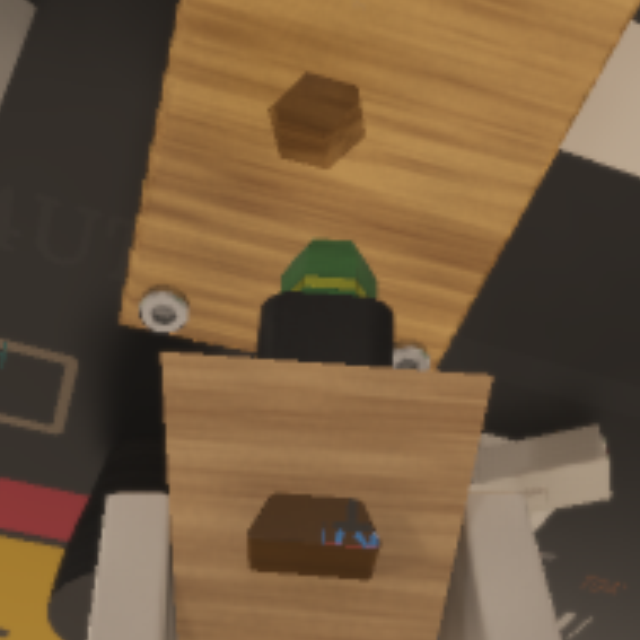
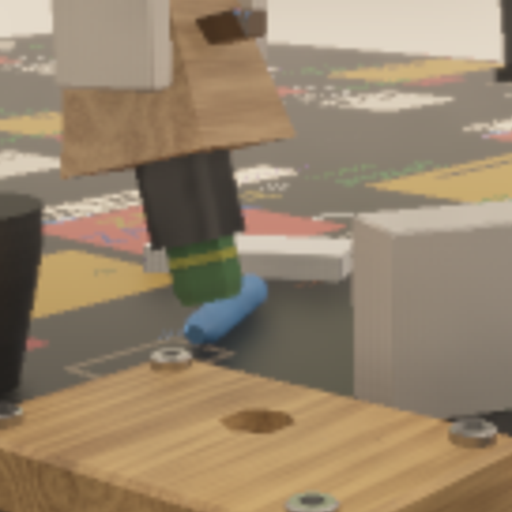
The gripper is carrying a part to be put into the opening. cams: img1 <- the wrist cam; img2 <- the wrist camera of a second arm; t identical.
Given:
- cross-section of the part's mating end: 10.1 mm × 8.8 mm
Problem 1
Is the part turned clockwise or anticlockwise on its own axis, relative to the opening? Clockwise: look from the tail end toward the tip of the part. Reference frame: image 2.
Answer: anticlockwise

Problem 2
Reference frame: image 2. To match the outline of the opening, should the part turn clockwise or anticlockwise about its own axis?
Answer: clockwise

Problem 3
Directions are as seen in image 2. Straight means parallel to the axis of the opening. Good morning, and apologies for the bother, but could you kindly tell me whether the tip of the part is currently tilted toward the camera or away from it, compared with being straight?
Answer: Toward

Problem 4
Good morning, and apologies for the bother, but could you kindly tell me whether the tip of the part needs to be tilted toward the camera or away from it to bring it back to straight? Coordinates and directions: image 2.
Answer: Away

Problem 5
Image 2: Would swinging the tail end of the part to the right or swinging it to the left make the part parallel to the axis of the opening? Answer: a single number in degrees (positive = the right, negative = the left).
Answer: 10

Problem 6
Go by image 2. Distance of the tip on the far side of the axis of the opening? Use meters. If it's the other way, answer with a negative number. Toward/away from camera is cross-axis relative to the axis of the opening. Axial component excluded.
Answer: 0.002

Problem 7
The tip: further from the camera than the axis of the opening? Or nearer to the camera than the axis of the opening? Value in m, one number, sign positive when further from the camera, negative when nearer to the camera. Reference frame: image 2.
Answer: 0.002

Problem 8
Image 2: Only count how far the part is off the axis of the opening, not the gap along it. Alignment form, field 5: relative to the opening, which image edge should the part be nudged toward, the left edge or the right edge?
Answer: Right edge

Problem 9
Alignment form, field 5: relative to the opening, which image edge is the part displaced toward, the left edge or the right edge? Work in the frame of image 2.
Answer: Left edge
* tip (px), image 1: [330, 263]
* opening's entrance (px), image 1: [317, 123]
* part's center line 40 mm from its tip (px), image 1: [304, 616]
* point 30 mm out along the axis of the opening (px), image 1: [332, 281]
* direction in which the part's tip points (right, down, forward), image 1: [0.09, -0.90, 0.42]
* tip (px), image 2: [211, 301]
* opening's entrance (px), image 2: [257, 421]
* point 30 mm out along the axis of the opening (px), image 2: [253, 220]
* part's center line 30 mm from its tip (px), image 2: [170, 98]
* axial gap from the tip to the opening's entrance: 0.018 m
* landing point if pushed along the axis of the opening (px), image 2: [214, 417]
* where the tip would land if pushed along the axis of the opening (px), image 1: [322, 176]
